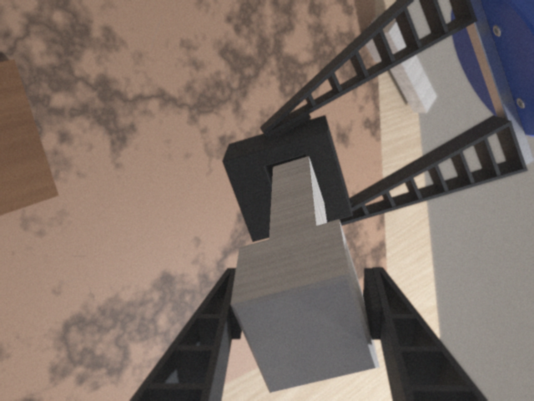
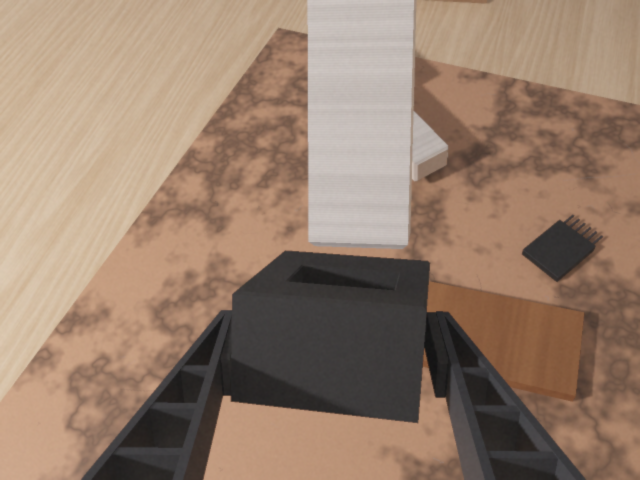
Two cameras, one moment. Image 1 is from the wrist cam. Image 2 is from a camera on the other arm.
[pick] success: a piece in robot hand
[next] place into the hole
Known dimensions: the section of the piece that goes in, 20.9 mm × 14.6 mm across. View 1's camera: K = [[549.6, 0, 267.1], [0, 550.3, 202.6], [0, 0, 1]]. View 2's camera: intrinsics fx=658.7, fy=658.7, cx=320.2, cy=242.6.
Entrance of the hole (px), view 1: (293, 186)
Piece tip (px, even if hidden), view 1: (298, 183)
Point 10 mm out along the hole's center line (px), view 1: (292, 195)
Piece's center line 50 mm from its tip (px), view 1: (302, 246)
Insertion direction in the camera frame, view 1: [0.05, -0.40, 0.91]
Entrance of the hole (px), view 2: (345, 276)
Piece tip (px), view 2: (361, 242)
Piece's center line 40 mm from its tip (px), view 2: (363, 54)
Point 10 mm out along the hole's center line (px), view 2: (347, 233)
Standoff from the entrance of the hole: 8.9 mm
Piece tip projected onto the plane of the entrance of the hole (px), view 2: (359, 281)
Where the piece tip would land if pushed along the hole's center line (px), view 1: (298, 175)
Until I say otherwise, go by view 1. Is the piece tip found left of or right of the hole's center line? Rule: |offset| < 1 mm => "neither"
Right
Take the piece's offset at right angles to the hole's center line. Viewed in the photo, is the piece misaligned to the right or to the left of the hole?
Right
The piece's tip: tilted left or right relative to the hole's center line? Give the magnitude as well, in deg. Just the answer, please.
Left, 1 deg
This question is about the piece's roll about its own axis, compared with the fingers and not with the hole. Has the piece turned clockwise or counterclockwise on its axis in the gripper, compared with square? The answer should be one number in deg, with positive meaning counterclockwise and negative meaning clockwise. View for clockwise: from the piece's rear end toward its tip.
16
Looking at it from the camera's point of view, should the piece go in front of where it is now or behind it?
behind
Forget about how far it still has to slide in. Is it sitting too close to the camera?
Yes
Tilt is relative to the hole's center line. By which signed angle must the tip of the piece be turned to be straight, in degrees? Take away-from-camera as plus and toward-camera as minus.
+2°
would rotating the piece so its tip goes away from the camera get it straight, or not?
yes
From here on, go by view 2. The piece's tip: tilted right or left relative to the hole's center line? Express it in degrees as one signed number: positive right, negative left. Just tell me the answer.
2
